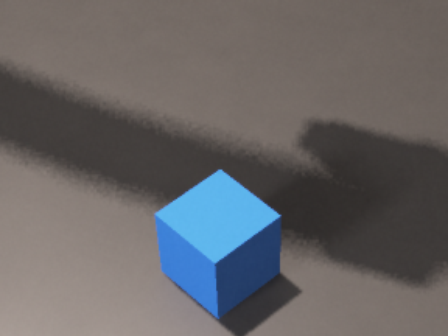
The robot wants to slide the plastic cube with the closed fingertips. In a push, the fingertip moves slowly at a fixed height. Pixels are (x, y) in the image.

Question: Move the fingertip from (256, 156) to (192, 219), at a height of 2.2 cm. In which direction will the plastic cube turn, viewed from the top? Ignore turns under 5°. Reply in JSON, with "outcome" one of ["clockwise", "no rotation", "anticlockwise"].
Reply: {"outcome": "anticlockwise"}
